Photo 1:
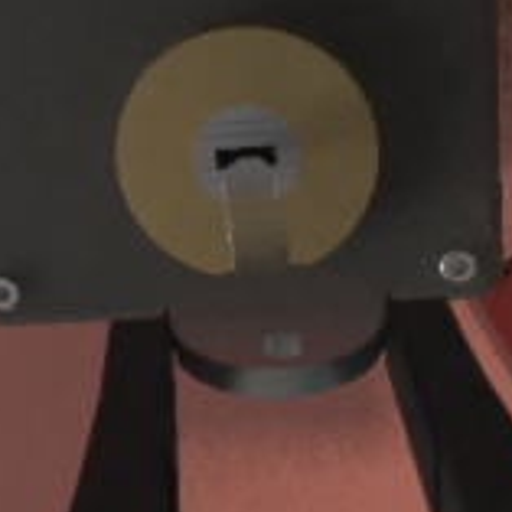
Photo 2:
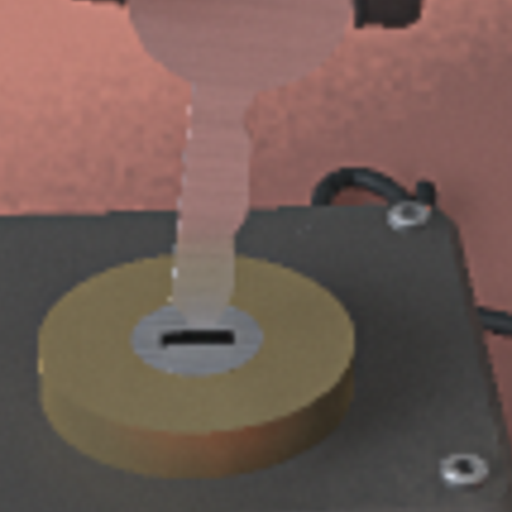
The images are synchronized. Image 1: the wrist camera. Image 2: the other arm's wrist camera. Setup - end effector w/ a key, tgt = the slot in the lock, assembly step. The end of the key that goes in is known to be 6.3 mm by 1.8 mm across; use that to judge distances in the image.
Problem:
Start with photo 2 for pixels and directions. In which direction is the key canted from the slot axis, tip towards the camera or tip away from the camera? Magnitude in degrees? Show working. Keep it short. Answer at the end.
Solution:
Tip at (202, 321)
30 mm back along its center line: (232, 57)
If it were straight, that would be at (196, 36)
The difference has a component of 17.9 px towards the camera
At about 5.34 px/mm, that's 17.9 / 5.34 = 3.4 mm
Its back end leans asin(3.4 / 30) = 7° that way, so its tip points away from the camera
Answer: away, 7 deg

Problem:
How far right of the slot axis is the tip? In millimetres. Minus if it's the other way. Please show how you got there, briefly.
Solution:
Tip at (202, 321), slot at (197, 337)
Gap along the axis ≈ 2.1 mm
Pushed straight in, it lands at (202, 339)
Its miss has a component of 5.3 px right
Scale that way ≈ 10.63 px/mm
Offset = 5.3 / 10.63 = 0.5 mm
Answer: 0.5

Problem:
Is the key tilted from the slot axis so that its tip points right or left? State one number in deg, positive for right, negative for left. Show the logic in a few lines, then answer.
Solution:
Tip at (202, 321)
30 mm back along its center line: (232, 57)
If it were straight, that would be at (196, 36)
The difference has a component of 35.8 px right
At about 11.66 px/mm, that's 35.8 / 11.66 = 3.1 mm
Its back end leans asin(3.1 / 30) = 6° that way, so its tip points left
Answer: -6

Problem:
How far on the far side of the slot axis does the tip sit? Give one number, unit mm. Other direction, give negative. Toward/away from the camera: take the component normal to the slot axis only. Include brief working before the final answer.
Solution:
Photo 2: tip at (202, 321), slot at (197, 337)
Photo 1: tip at (249, 165), slot at (246, 157)
Let g be the gap along the axis, d the offset away from photo 2's camera, and s the offset to the right in photo 2
s ≈ 0.5 mm
In photo 2 it looks 1.5 mm out along the axis: 0.82 g + 0.57 d = 1.5
In photo 1 it looks 0.8 mm out along the axis: 0.29 g - 0.94 d - 0.2 s = 0.8
Solving: g = 2.1 mm, d = -0.3 mm
Answer: -0.3
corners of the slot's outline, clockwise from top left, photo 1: (215, 149), (275, 144), (277, 165), (216, 169)
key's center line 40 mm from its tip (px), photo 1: (280, 345)
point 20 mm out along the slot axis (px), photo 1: (237, 213)
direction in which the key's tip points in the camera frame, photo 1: [-0.02, -0.43, 0.90]
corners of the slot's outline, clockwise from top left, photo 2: (160, 332), (233, 329), (234, 343), (160, 346)
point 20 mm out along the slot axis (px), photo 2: (193, 154)
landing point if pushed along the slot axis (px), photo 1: (250, 159)
